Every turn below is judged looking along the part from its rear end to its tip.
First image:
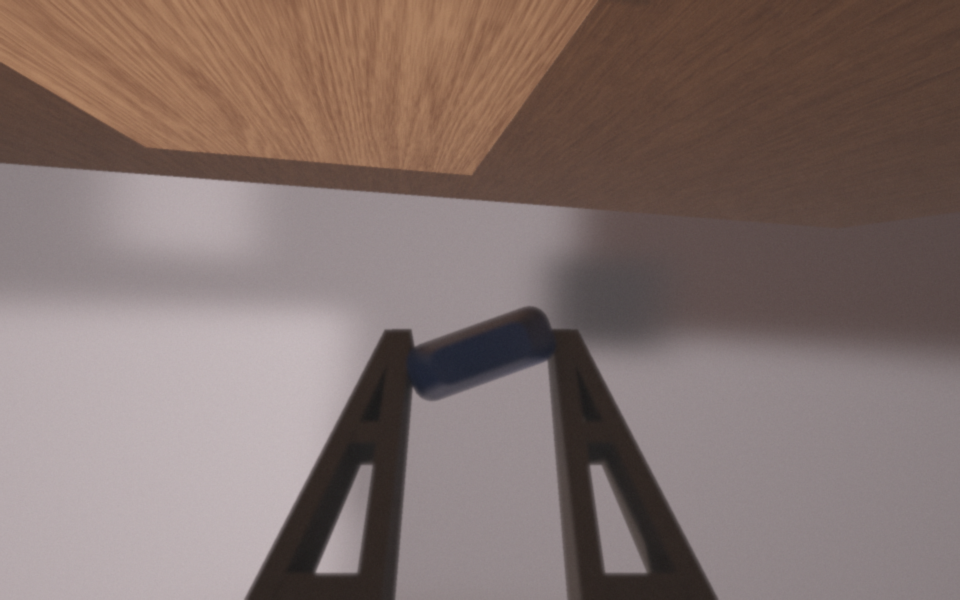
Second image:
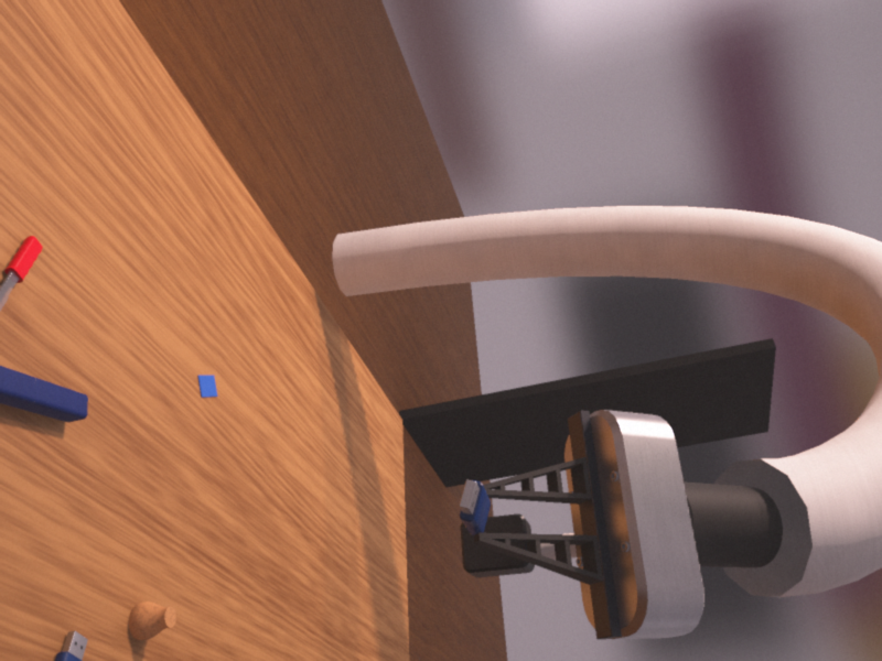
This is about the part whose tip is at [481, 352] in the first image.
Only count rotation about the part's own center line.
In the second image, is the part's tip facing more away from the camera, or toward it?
toward

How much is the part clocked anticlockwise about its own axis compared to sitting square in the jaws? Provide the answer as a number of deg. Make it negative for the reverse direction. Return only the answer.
19.7
